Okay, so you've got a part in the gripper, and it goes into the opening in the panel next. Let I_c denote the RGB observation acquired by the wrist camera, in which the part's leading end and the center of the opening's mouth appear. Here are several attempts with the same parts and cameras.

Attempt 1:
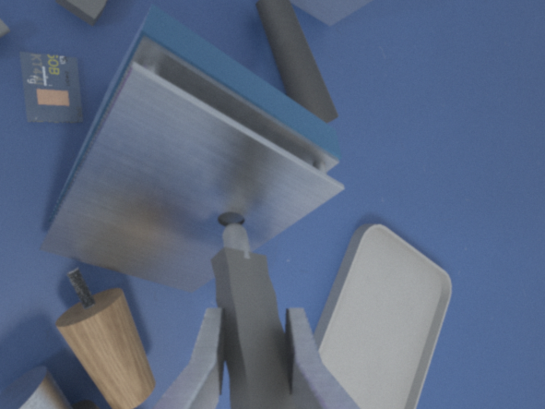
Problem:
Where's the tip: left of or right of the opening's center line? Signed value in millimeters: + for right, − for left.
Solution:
1.1
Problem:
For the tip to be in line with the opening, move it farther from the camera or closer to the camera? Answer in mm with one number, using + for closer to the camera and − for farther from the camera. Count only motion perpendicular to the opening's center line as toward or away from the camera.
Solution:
1.6
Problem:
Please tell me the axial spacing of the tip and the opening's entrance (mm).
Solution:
2.8

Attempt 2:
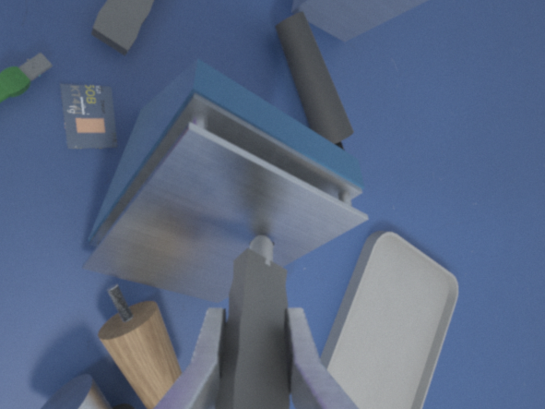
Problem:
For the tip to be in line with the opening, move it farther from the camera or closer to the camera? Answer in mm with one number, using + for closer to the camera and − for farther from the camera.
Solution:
-5.5
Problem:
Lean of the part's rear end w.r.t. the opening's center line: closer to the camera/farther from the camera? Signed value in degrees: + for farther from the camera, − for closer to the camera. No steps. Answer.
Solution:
-15.2
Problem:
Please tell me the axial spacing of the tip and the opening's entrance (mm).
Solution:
1.6

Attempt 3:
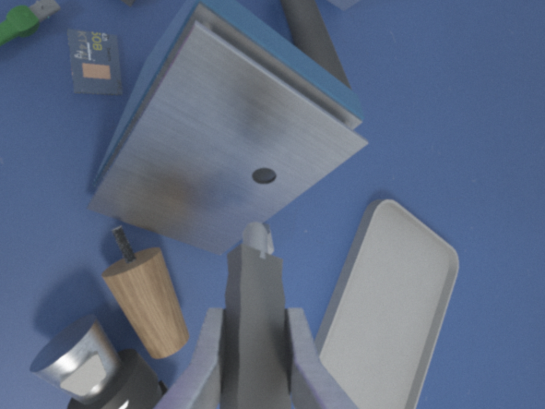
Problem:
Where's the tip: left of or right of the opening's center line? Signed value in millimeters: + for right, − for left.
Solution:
-4.2
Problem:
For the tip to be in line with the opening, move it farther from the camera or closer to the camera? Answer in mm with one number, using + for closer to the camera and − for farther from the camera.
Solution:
1.1
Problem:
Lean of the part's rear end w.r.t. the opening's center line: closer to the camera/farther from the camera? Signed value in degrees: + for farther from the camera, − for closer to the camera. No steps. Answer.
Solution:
0.0
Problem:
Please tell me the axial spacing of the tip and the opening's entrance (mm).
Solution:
27.1

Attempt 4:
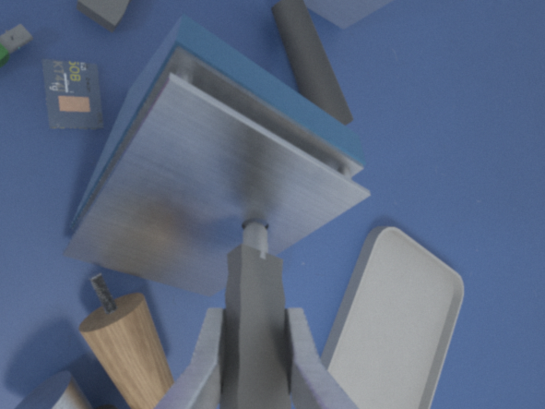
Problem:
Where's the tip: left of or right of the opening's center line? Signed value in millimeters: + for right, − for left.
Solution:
0.0
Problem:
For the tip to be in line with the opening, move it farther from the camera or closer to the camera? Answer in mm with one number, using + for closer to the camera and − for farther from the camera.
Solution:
0.0
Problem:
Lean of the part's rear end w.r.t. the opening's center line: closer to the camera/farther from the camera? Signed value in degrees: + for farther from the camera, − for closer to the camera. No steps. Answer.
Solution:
0.0
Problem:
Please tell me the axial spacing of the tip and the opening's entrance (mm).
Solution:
0.5

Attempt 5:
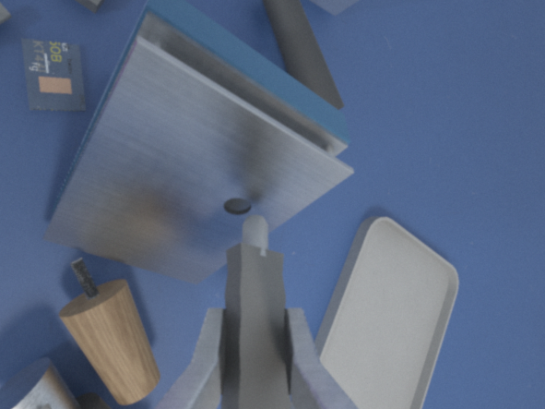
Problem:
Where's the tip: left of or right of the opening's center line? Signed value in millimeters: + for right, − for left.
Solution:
7.2
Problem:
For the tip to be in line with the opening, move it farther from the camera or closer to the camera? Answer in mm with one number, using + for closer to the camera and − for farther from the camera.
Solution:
0.6
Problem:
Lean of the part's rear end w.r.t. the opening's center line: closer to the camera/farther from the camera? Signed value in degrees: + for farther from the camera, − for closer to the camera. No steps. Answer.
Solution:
9.8
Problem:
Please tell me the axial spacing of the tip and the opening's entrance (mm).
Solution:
5.3

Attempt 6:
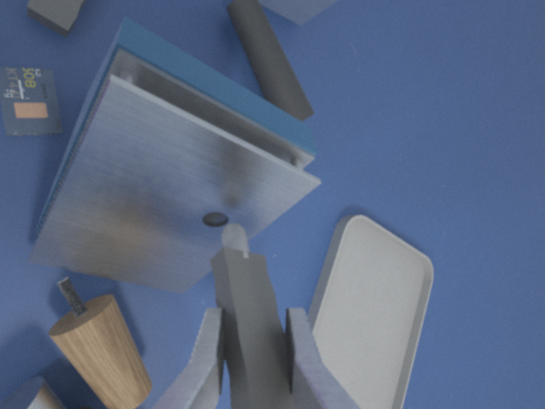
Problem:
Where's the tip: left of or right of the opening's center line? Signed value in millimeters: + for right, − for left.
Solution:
6.8
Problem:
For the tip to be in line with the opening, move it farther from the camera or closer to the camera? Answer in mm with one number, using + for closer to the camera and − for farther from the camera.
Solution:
-2.8
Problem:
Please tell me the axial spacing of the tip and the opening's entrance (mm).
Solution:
6.5

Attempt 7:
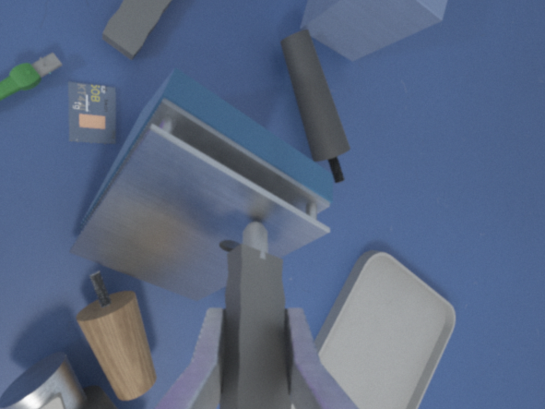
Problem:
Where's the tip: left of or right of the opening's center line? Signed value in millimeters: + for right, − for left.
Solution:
9.1
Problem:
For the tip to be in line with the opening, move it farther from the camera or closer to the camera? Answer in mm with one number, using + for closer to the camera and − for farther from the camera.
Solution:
-22.8
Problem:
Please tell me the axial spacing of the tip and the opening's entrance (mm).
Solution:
2.3

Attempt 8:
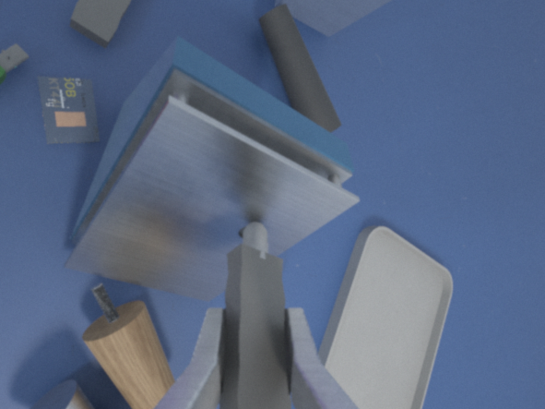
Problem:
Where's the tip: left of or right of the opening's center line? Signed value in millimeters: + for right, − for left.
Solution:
1.8
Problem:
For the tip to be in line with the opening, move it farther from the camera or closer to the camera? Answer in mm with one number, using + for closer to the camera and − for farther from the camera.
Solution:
-7.2
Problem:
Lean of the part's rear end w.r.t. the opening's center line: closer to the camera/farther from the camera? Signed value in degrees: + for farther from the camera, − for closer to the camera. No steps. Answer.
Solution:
0.0
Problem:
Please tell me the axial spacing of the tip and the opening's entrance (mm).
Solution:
1.8
